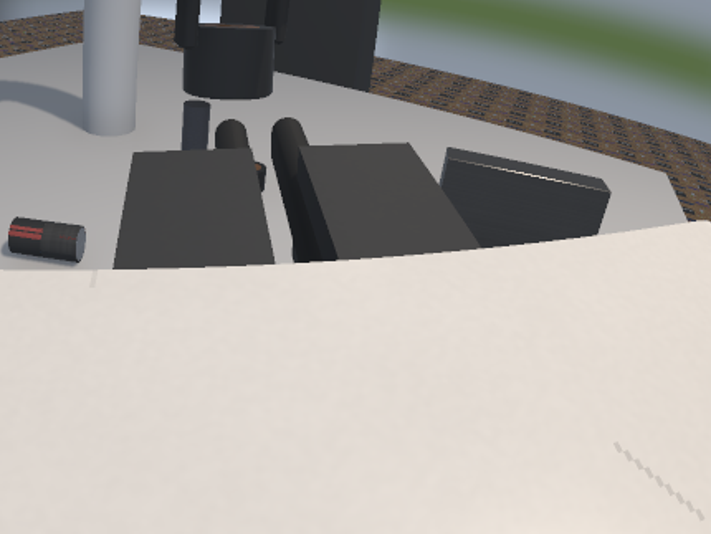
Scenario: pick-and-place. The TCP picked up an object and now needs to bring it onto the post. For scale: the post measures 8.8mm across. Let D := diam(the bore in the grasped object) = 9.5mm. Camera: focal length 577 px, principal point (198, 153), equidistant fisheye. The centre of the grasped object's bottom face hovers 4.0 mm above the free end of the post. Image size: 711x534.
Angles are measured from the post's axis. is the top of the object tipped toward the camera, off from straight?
no
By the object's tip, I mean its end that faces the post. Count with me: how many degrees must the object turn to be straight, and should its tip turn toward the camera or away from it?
6 degrees, away from the camera.
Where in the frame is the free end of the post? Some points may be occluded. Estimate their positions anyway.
(197, 103)
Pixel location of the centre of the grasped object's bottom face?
(227, 92)
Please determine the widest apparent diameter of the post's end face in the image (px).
27 px
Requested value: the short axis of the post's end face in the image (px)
8 px
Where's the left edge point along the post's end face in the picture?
(183, 102)
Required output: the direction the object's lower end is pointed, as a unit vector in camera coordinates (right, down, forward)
[-0.02, 0.96, 0.27]
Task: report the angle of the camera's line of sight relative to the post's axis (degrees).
74°
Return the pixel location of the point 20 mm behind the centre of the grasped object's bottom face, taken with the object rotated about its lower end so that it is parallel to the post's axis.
(232, 31)
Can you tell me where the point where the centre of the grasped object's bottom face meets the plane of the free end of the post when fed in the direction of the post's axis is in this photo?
(226, 104)
